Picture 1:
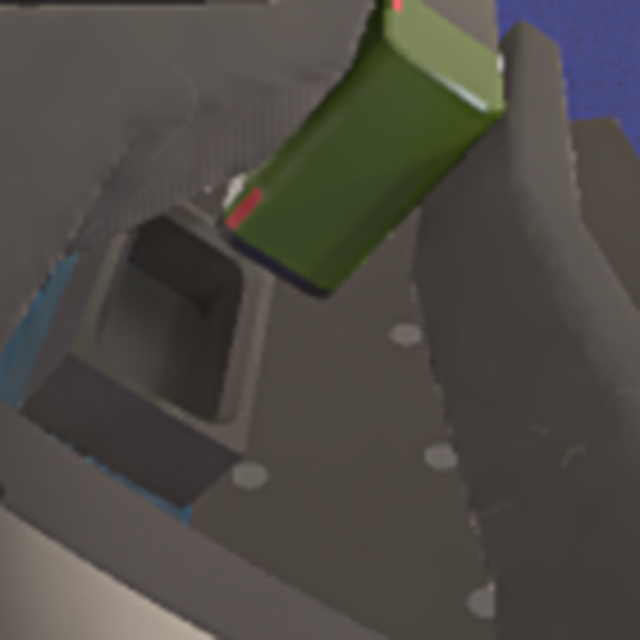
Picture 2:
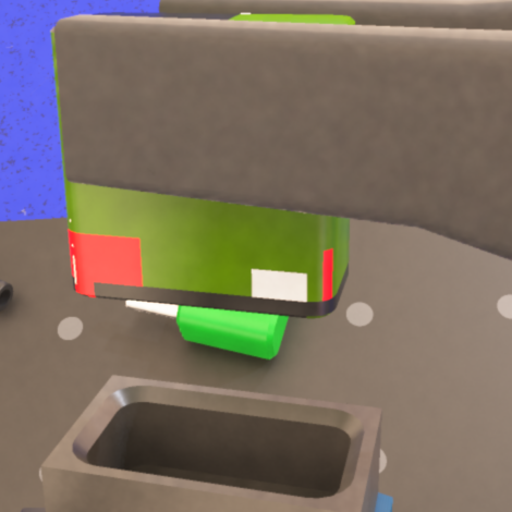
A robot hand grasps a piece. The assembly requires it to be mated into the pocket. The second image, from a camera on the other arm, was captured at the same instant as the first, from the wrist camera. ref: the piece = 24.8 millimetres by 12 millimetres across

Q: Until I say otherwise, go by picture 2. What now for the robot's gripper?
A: It's lined up and straight, so slide it straight in.
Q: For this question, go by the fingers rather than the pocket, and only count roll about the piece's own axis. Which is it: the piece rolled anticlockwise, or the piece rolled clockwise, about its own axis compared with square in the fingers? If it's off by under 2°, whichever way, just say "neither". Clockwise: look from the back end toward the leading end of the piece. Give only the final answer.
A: Anticlockwise
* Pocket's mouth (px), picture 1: (185, 302)
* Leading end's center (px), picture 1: (283, 194)
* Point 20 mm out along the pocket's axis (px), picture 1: (302, 175)
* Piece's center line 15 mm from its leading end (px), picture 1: (381, 86)
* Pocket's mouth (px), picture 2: (219, 435)
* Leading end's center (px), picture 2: (212, 282)
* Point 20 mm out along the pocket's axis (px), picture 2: (215, 252)
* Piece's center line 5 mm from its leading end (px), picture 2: (211, 233)
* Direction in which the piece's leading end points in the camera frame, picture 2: [0.02, 0.94, 0.34]
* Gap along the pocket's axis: 16.9 mm
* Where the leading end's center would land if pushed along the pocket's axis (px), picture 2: (216, 435)
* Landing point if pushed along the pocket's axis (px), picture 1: (185, 300)
